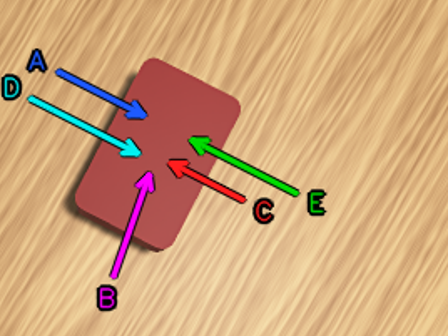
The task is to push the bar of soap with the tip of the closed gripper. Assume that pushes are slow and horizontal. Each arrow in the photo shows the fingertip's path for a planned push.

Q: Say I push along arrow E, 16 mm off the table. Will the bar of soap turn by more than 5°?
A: Yes
